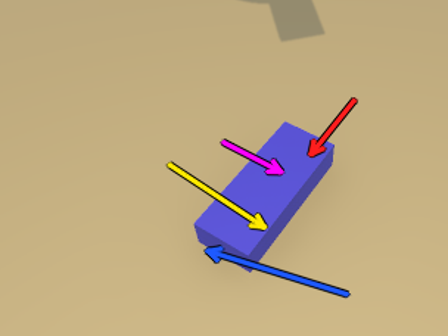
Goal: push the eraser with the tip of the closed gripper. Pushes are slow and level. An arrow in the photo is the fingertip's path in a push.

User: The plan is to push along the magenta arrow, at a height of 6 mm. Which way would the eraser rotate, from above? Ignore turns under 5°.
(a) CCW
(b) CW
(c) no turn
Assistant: b
